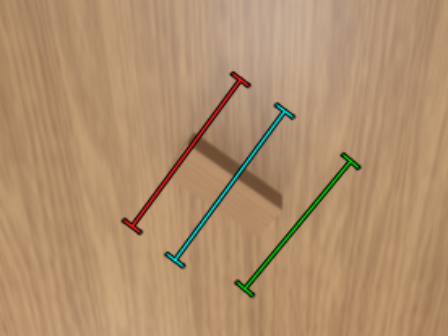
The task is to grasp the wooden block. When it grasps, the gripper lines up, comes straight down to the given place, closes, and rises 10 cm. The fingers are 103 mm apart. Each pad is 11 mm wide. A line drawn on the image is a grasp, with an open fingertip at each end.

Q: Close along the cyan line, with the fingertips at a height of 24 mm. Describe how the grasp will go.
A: The fingers miss it, and close on air.
